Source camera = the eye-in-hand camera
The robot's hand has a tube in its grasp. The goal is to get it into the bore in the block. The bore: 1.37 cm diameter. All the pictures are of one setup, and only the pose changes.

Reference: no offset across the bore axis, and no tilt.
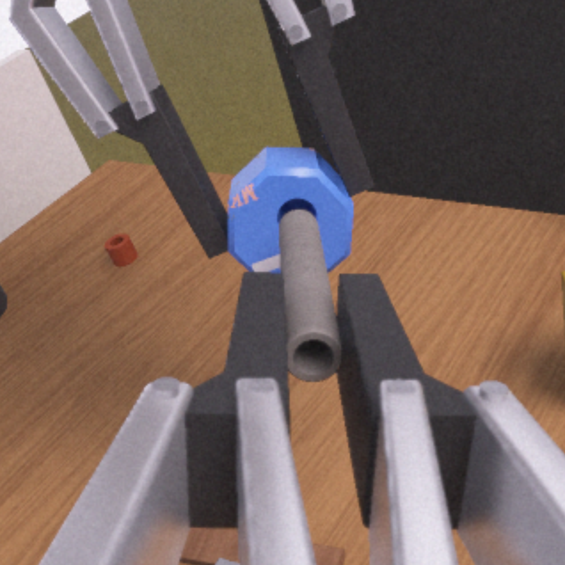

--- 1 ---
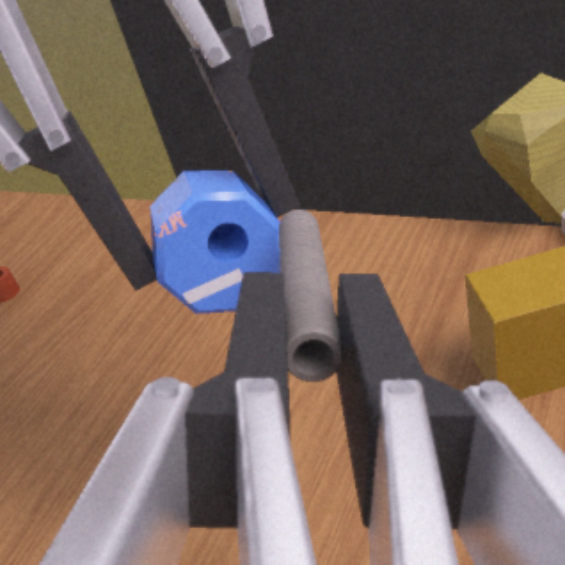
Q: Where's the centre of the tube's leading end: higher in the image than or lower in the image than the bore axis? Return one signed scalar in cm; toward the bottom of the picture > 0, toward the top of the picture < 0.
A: -0.6
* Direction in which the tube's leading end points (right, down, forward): [-0.02, -0.43, 0.90]

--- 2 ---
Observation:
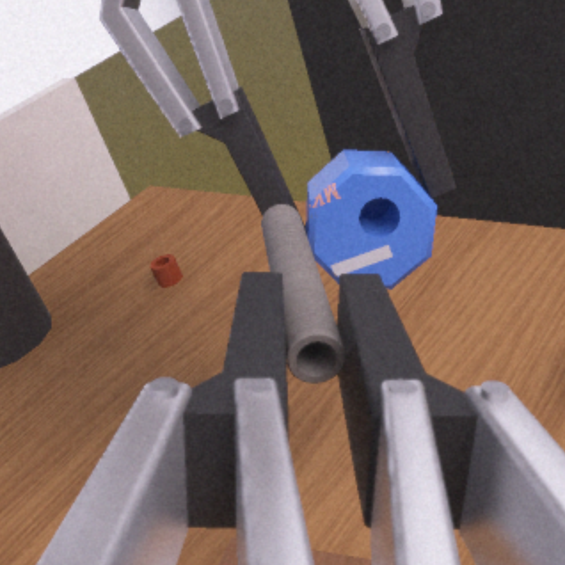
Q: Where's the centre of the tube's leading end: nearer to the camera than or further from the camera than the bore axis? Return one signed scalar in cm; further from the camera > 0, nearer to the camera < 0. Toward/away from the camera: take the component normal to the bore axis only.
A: -0.8
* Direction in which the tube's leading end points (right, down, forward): [-0.09, -0.45, 0.89]

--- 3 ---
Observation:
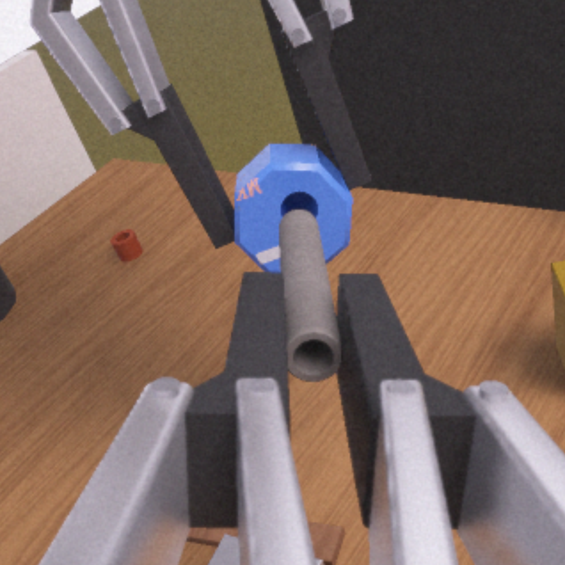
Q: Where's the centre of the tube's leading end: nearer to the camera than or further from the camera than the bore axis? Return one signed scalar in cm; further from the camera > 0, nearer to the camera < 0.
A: -0.2
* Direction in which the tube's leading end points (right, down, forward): [-0.02, -0.43, 0.90]

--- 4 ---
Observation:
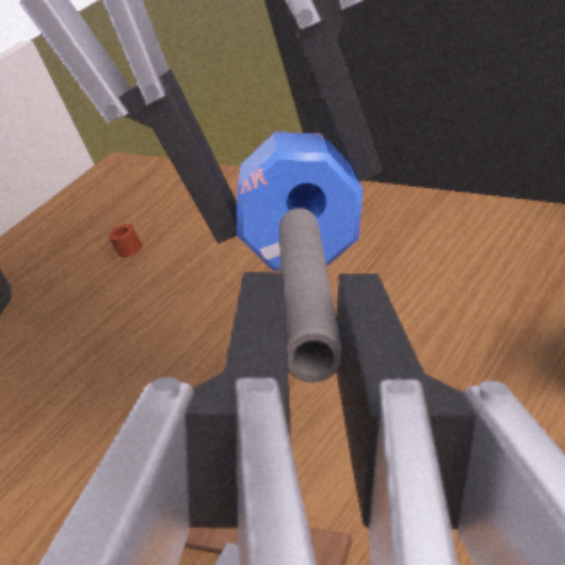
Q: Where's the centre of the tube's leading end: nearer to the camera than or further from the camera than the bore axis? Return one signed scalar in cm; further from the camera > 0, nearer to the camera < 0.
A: 0.3
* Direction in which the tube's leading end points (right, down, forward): [-0.02, -0.43, 0.90]

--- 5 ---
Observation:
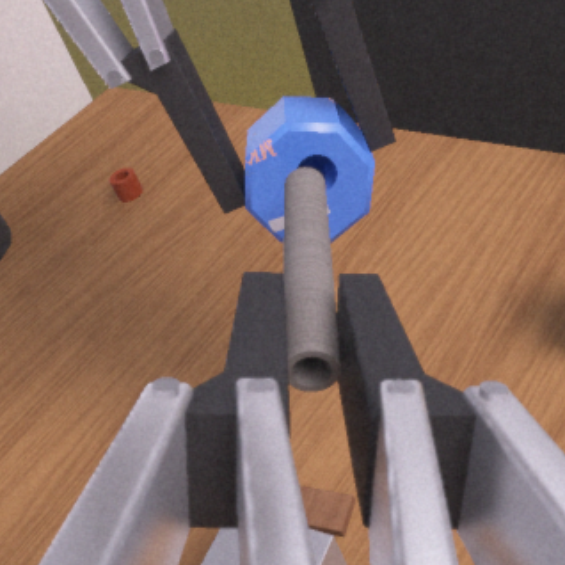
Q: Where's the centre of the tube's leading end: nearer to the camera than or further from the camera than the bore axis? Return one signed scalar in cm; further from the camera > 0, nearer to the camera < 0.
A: -0.1
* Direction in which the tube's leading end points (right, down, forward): [0.01, -0.61, 0.79]
